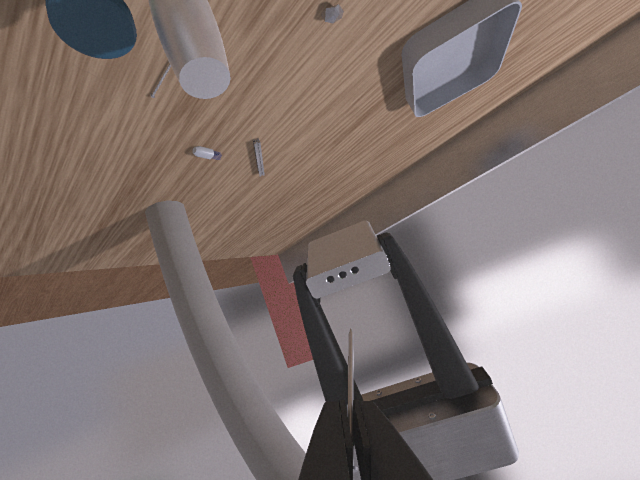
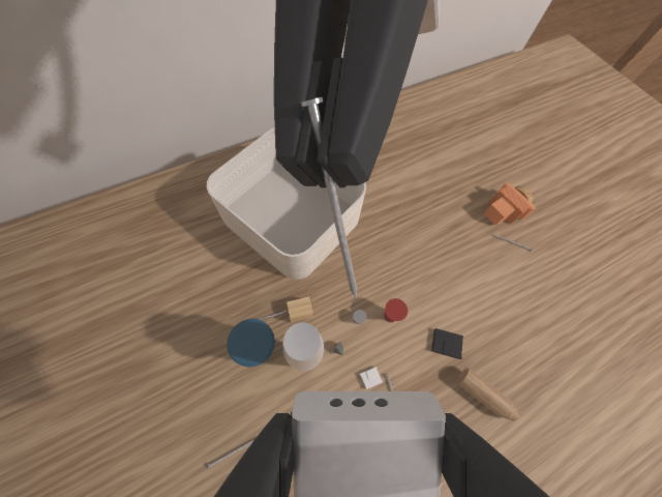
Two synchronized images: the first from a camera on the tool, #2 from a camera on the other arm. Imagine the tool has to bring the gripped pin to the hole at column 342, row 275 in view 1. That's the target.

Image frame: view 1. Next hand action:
Tilt the gripped pin's back end 8.4° to the right and 19.1° nearer to the camera, pivoting on its leading end. Move the gripped pin 0.0083 m nearer to the camera. Then slide it straight in.
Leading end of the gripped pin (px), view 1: (350, 328)
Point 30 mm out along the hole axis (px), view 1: (347, 300)
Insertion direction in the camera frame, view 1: [-0.01, -0.36, 0.93]
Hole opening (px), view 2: (358, 401)
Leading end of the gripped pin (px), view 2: (355, 298)
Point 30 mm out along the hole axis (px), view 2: (359, 325)
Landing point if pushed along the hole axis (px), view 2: (354, 416)
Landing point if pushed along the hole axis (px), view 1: (343, 286)
